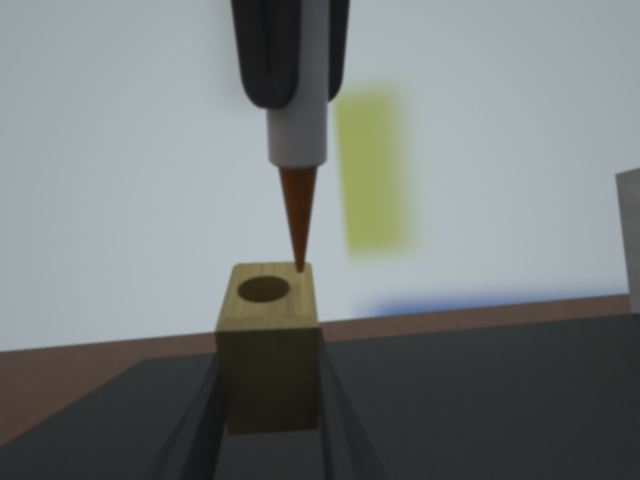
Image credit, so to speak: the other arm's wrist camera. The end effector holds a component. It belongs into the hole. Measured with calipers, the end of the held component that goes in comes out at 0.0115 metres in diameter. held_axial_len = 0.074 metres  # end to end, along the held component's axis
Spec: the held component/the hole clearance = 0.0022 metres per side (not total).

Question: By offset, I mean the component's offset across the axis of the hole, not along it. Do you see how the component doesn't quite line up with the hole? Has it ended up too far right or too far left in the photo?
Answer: It's ended up too far right.
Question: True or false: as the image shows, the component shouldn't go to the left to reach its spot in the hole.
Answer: False
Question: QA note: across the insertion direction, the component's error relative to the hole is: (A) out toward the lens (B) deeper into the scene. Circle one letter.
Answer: B
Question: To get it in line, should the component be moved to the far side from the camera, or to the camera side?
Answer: To the camera side, 4.9 mm.
